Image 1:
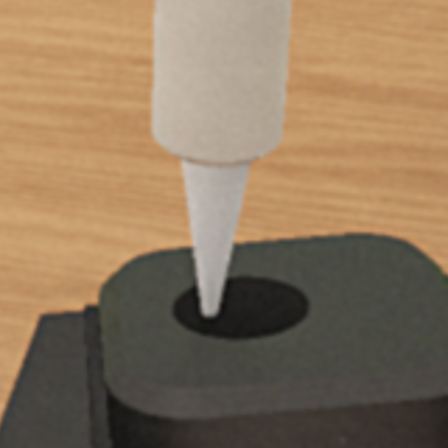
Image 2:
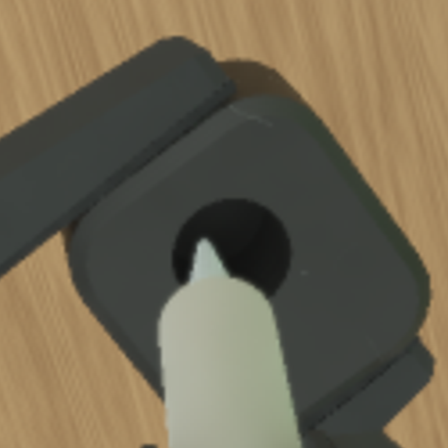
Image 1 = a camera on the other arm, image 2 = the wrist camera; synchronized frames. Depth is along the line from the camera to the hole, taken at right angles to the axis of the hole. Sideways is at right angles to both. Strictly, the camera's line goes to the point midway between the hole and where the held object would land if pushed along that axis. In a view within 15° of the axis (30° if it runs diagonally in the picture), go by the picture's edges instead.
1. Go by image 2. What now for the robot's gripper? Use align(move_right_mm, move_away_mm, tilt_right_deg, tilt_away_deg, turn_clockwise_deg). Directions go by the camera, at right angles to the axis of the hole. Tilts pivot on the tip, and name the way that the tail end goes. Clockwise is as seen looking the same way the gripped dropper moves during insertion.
align(2.0, 2.6, 7, -5, 0)

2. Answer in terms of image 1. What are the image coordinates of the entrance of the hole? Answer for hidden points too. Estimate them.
(240, 306)

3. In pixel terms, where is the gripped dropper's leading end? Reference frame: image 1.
(209, 311)

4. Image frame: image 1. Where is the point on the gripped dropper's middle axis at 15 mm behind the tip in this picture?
(216, 161)

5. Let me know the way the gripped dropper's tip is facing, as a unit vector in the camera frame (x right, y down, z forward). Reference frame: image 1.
[-0.01, 0.89, 0.46]

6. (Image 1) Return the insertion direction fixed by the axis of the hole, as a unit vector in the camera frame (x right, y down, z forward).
[0.07, 0.94, 0.34]

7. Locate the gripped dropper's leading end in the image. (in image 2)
(204, 245)

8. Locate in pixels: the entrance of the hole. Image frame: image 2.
(231, 256)

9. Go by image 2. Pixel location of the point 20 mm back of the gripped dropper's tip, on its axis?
(218, 339)

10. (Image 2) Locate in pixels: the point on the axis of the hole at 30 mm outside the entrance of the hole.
(285, 363)

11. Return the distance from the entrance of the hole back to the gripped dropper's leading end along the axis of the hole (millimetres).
1

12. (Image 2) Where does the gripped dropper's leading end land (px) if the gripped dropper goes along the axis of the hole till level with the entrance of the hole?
(203, 243)

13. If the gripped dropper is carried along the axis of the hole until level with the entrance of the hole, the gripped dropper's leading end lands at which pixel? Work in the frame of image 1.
(210, 317)

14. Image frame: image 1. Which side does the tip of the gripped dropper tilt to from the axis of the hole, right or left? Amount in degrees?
4.5° left

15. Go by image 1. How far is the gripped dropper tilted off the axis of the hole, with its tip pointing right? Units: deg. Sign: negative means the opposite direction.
-4.5
